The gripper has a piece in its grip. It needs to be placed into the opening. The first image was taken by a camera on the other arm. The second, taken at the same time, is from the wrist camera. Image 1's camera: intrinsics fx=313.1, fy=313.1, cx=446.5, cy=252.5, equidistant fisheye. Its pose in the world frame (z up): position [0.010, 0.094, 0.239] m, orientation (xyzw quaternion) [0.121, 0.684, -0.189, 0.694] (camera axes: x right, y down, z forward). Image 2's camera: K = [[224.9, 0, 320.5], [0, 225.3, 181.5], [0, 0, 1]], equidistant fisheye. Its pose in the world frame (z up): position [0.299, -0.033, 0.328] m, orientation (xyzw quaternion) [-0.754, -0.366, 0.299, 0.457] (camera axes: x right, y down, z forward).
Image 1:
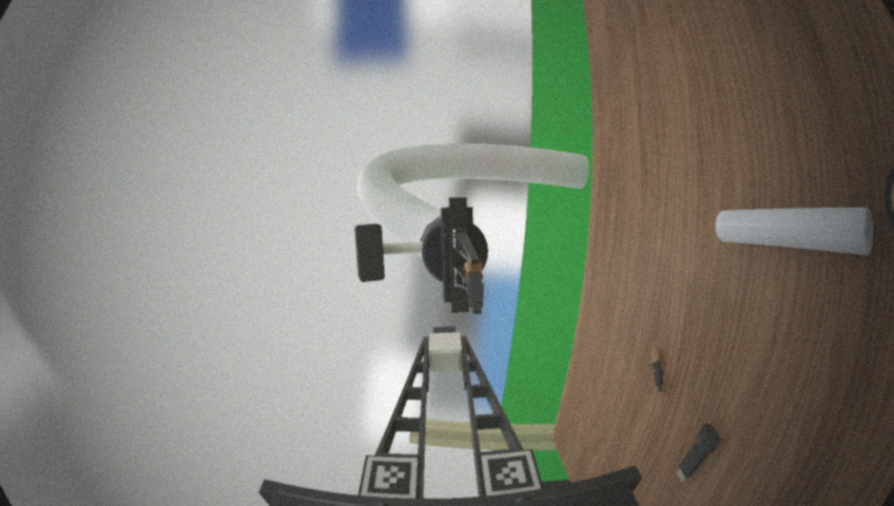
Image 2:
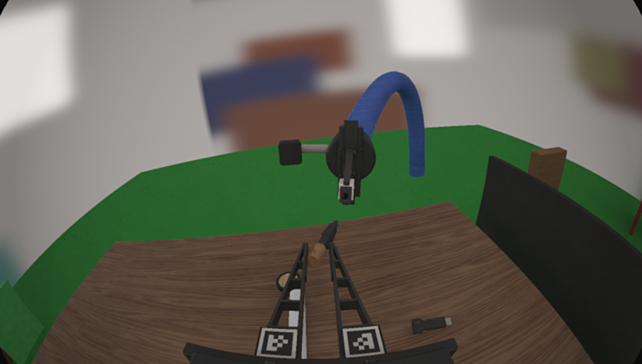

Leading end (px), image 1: (477, 312)
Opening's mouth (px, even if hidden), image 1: (444, 334)
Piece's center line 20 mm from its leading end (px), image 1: (475, 290)
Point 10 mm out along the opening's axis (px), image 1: (444, 324)
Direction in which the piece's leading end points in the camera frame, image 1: [-0.03, 0.49, -0.87]
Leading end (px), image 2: (336, 222)
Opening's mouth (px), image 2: (345, 196)
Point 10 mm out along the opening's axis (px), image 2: (344, 201)
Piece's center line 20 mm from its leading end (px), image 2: (328, 237)
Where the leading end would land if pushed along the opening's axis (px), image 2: (337, 215)
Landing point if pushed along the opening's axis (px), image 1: (479, 323)

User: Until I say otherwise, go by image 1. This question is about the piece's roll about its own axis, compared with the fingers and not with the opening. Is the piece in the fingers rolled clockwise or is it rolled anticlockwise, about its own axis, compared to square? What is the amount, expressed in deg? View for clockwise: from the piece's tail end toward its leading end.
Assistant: Hard to tell from this view: probably between 9.0° clockwise and 22.0° anticlockwise. A closer look or another angle would help.

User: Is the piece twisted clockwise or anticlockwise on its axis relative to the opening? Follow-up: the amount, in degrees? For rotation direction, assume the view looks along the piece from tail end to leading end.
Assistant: Can't tell exactly from this view: probably between 19.0° clockwise and 12.0° anticlockwise. A closer look or another angle would help.

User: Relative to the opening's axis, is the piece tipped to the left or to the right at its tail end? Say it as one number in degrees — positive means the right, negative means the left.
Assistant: 4.7

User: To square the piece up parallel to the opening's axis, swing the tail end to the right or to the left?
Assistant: Left

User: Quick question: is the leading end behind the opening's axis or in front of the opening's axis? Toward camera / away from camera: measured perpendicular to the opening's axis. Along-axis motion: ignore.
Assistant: In front

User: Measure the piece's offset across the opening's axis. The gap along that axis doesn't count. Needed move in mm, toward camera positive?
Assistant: -4 mm

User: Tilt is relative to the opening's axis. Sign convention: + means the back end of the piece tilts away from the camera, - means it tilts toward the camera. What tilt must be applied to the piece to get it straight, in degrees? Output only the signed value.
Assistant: +11.7

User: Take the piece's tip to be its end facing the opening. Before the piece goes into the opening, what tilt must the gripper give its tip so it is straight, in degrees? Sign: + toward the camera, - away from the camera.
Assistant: +11.7°

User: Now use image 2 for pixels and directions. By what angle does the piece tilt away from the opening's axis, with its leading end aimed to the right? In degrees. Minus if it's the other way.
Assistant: 11.6

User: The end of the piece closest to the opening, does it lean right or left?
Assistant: It leans right.
